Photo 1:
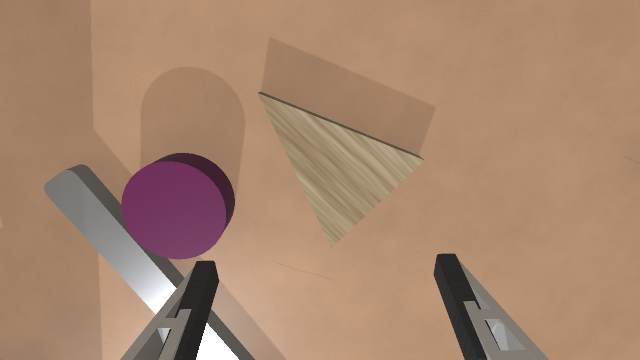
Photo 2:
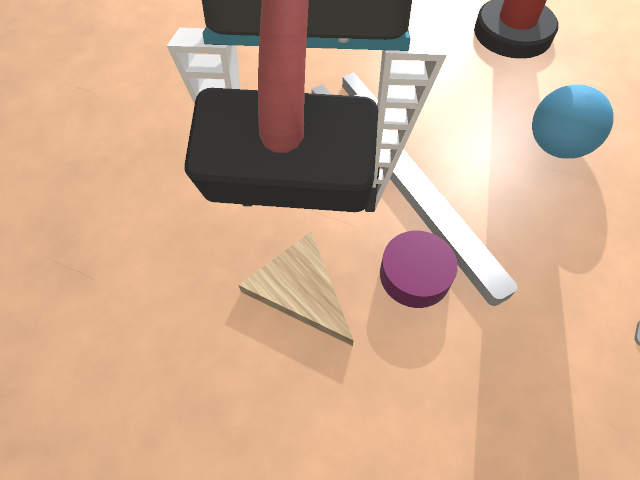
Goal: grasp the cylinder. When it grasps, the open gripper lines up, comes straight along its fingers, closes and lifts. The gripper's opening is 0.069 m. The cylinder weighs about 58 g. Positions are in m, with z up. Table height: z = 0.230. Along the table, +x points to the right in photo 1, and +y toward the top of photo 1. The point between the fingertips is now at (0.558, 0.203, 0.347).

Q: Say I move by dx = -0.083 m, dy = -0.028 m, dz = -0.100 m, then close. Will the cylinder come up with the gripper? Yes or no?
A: Yes

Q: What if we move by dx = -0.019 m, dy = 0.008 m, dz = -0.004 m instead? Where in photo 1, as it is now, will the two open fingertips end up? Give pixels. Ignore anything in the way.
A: (159, 241) and (374, 235)

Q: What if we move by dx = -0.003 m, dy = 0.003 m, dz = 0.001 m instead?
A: (205, 264) and (426, 257)
